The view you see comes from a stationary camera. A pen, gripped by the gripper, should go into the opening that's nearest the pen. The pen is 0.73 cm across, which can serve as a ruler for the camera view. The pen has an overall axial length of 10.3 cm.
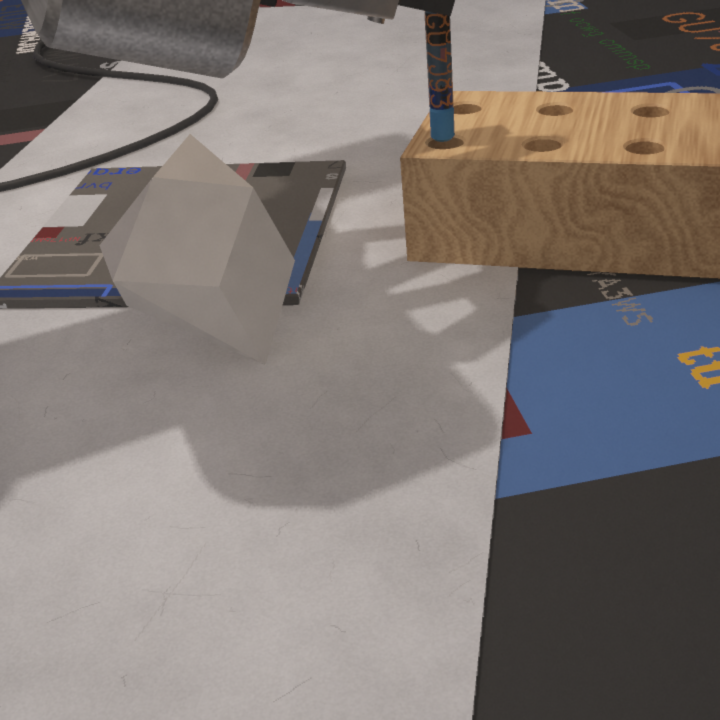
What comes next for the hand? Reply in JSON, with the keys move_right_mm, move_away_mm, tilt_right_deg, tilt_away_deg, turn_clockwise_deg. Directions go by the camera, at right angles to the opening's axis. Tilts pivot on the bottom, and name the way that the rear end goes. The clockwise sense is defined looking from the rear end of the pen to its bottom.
{"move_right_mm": 0.8, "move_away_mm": 0.4, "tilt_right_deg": 0, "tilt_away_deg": 0, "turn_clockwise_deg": 0}

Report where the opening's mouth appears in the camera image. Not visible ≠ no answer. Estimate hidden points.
(445,141)

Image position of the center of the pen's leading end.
(442,138)

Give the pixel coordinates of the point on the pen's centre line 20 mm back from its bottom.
(439,73)

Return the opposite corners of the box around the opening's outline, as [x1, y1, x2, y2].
[427, 134, 463, 148]

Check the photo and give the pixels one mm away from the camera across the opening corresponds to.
1.2

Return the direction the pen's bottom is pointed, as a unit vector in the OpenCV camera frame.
[0.08, 0.84, 0.54]

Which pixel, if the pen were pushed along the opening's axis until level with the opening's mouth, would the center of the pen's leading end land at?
(443,142)
